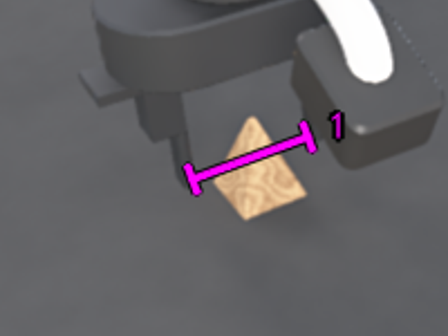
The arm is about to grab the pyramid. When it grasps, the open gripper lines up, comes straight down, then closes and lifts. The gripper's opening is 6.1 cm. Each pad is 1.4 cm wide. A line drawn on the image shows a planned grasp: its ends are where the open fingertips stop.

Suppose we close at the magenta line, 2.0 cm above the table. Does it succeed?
Yes
